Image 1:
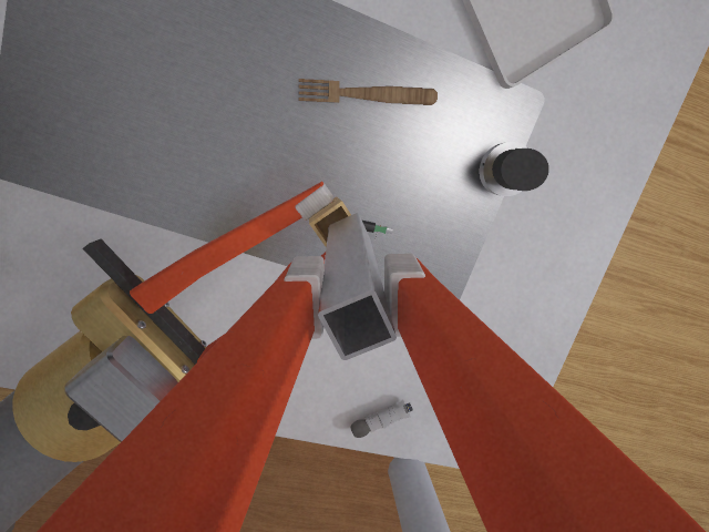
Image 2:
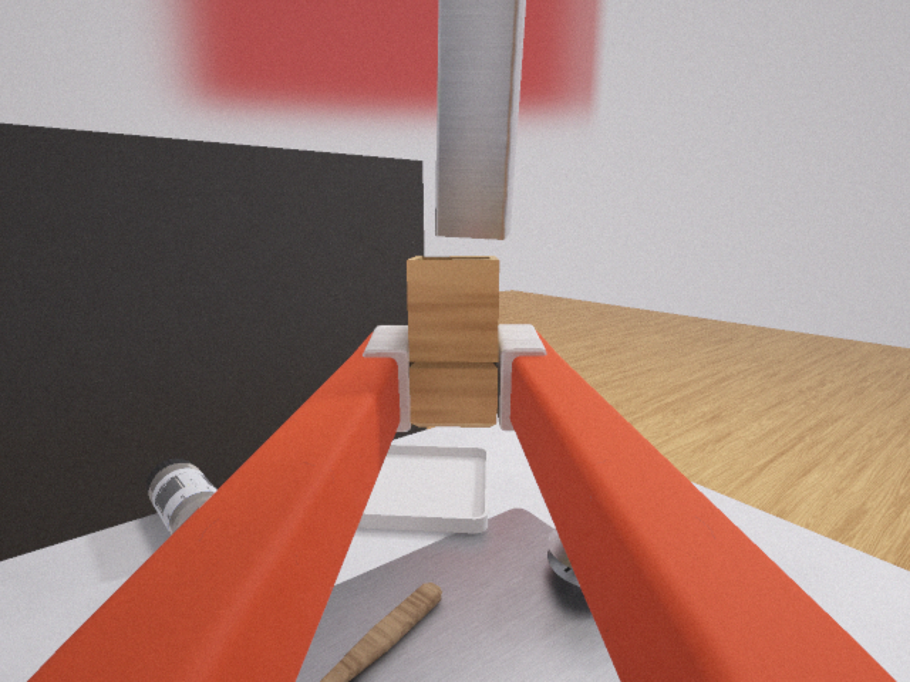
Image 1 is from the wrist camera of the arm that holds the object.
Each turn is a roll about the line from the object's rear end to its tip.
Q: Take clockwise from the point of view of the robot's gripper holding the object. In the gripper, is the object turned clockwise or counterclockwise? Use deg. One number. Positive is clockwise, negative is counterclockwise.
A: -23

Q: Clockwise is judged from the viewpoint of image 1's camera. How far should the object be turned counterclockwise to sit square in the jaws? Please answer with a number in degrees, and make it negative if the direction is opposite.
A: -23

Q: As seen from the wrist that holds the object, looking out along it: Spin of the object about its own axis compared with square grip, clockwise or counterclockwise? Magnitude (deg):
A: counterclockwise, 23°

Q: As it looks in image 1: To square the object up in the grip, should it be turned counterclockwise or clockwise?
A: clockwise
